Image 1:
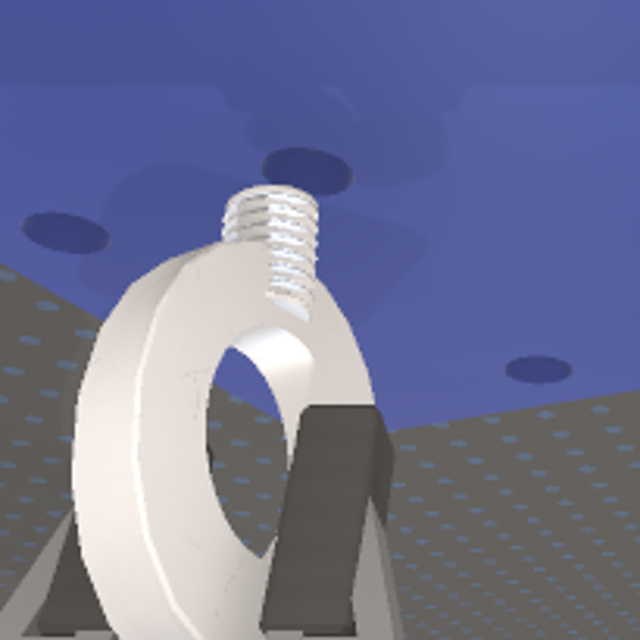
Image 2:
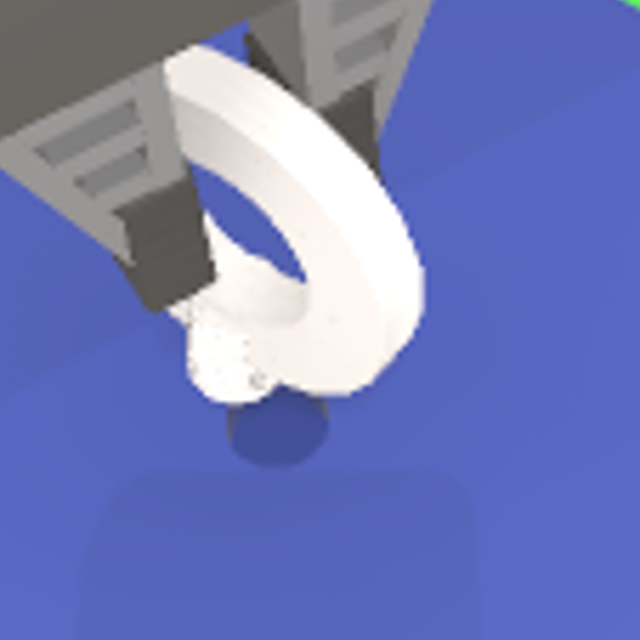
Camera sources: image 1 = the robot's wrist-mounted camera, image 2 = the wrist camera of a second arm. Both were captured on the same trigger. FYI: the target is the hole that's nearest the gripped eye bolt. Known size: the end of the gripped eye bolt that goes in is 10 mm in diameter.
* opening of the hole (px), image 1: x=307, y=173
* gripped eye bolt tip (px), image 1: x=272, y=207
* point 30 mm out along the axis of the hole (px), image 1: x=248, y=446
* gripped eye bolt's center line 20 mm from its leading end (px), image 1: x=255, y=394
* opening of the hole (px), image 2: x=277, y=420
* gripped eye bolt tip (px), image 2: x=236, y=363
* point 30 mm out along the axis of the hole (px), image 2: x=251, y=273
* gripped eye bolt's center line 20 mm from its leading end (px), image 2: x=240, y=250
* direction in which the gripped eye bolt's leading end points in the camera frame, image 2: [-0.11, 0.60, 0.79]
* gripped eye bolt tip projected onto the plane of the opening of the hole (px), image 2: x=243, y=394
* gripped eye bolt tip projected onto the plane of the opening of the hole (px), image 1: x=285, y=151

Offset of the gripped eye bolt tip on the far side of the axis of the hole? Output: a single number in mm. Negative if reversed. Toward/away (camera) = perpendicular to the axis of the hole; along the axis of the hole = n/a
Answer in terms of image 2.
3.7

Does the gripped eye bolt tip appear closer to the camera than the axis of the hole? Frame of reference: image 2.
no

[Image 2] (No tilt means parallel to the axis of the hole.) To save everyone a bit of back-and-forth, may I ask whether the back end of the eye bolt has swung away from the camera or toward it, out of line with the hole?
Away

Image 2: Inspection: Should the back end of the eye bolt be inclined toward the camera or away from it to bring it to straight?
The back end should be inclined 2° toward the camera.

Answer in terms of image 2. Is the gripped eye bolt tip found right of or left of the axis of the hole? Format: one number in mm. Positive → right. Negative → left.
-2.9

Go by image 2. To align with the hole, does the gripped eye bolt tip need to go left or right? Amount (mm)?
2.9 mm right

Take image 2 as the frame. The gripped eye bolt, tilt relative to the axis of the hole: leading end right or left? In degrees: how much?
7° left
